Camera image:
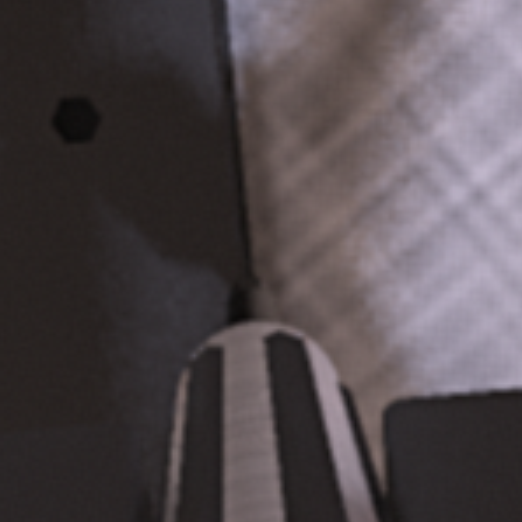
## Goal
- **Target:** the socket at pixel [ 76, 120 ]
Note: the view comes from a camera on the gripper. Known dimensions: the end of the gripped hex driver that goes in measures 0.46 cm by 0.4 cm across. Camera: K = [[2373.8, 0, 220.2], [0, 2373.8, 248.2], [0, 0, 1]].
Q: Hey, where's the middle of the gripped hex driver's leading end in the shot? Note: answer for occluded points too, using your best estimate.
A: (250, 297)
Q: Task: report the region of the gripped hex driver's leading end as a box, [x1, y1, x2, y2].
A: [227, 276, 273, 319]
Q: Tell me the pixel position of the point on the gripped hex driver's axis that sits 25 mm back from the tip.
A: (253, 337)
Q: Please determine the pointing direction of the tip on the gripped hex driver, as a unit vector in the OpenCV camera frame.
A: [0.00, -0.11, 0.99]
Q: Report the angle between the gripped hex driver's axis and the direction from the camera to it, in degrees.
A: 8
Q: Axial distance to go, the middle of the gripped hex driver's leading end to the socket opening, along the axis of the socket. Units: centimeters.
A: Can't tell exactly when looking along the axis: roughly 0.00 to 2.10 cm. A look from the side would settle it.
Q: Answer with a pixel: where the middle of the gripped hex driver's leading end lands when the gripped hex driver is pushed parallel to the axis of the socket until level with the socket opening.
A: (261, 284)
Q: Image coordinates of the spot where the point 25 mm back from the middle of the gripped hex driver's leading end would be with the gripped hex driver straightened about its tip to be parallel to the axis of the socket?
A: (213, 339)
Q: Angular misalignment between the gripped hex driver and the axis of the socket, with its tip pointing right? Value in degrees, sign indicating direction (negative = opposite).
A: -8
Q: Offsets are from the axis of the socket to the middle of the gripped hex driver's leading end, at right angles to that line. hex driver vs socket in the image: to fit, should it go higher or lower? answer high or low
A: high
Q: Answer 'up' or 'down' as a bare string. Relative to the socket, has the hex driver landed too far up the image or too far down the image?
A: down
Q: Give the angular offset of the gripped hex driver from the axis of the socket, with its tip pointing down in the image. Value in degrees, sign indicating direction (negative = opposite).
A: 1
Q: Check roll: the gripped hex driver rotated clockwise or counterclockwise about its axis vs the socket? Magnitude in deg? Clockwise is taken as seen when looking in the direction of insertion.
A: 1° clockwise
